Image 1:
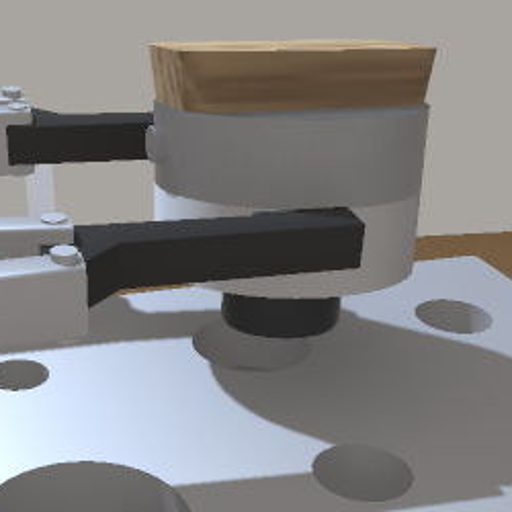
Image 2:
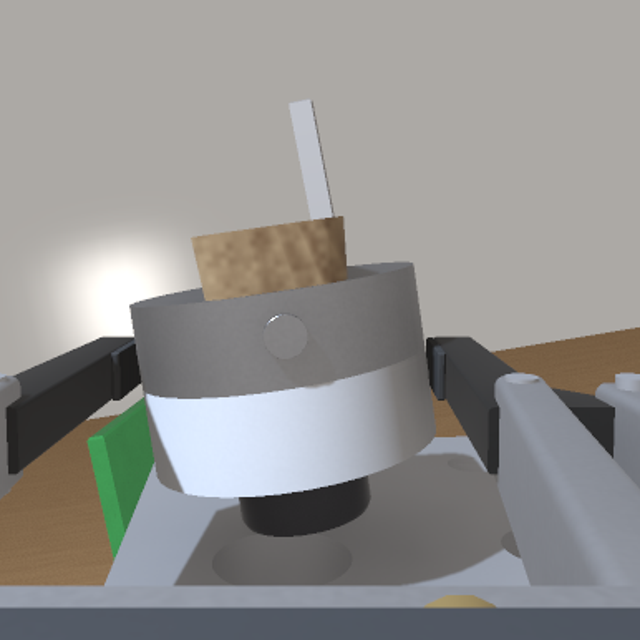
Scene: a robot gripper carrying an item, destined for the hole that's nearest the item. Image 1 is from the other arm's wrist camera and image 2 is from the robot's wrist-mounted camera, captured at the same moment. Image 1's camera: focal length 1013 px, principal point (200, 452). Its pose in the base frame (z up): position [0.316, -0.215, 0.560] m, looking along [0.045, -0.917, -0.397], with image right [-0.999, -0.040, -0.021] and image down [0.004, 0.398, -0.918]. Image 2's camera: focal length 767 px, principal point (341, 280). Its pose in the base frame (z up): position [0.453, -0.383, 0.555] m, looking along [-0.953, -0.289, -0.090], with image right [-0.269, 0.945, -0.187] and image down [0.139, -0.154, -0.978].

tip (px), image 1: (280, 320)
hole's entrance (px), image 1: (251, 343)
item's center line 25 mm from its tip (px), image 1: (285, 212)
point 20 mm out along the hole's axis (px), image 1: (257, 265)
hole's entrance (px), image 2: (282, 558)
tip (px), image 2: (307, 510)
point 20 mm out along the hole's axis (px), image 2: (282, 462)
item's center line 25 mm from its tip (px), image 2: (290, 394)
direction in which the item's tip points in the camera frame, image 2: [0.14, 0.99, 0.07]
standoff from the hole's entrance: 8.2 mm
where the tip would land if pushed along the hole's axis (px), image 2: (307, 548)
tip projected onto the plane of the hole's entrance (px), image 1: (277, 351)
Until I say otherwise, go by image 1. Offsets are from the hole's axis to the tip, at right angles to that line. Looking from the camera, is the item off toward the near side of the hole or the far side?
Near side
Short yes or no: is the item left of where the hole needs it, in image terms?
No
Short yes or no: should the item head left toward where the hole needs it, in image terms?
Yes
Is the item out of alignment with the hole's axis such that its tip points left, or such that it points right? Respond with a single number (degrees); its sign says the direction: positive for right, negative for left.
3
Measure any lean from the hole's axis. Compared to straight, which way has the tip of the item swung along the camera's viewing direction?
Toward the camera
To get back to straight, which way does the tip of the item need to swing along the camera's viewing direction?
Away from the camera
